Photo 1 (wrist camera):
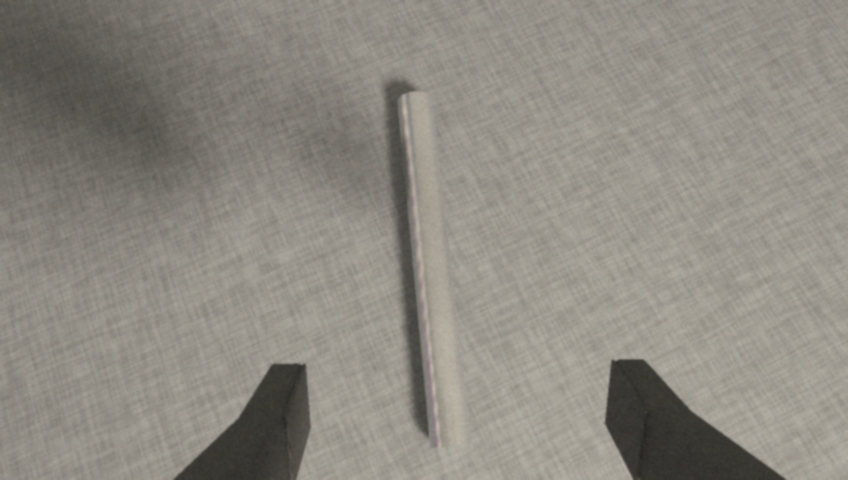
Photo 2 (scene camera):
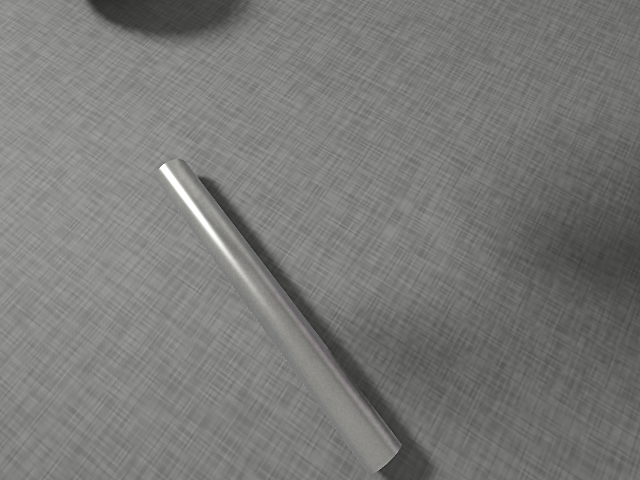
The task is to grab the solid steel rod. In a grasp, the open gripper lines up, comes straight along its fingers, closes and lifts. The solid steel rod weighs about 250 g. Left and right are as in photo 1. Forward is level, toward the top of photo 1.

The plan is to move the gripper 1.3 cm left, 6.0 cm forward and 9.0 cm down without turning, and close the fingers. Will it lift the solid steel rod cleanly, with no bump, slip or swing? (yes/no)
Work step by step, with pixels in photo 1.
Open fingertips: (325, 258) and (500, 257)
Their height above the table: 1.2 cm
Way in: clear.
The fingers overlap it by 1.2 cm from their tips.
Width at the pads: 1.5 cm
Once gripped, the pads press on it head-on.
Weight: about 250 g
Center of mass: (431, 257)
The pads can hold that.
Answer: yes

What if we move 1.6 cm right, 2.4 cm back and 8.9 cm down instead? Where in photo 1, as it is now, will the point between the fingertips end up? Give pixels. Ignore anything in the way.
(486, 466)

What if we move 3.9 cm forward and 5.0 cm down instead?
(447, 285)

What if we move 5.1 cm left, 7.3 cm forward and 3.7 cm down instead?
(302, 182)

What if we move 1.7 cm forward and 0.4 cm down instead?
(456, 329)
